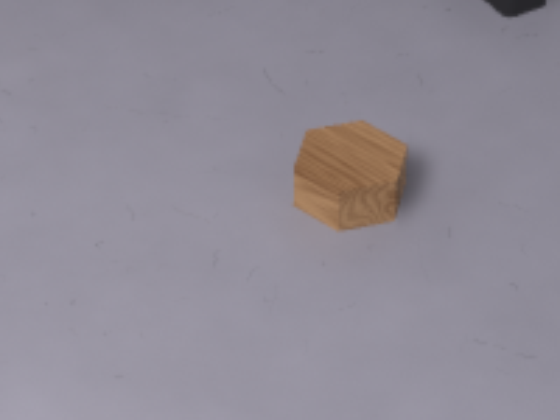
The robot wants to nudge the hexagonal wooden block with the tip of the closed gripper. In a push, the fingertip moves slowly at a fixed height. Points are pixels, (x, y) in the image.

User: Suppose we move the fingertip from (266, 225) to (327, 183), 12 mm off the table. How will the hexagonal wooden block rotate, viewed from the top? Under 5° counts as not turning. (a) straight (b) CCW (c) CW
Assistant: a
